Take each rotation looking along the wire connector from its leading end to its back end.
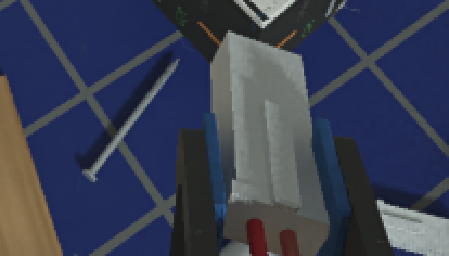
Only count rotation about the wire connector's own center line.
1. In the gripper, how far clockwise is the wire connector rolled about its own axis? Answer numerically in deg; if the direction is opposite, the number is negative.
-17
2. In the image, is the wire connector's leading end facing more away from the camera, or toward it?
away
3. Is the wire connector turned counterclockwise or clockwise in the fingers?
counterclockwise
